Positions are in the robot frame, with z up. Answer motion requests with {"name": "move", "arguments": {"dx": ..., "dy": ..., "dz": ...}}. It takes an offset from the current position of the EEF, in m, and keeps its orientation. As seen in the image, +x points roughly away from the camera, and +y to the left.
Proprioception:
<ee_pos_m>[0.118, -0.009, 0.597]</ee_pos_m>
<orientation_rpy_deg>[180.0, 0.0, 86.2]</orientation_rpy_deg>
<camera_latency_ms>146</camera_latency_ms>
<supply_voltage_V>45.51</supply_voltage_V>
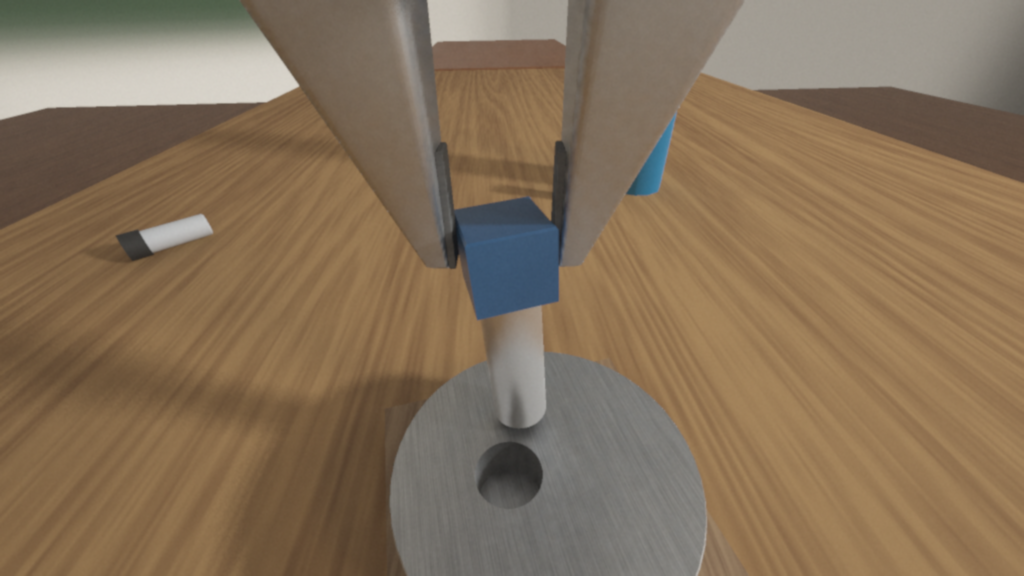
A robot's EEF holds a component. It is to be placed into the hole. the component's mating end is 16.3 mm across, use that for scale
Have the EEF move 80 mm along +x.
{"name": "move", "arguments": {"dx": 0.080, "dy": 0.000, "dz": 0.000}}
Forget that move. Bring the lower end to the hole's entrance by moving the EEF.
{"name": "move", "arguments": {"dx": -0.019, "dy": 0.005, "dz": -0.002}}
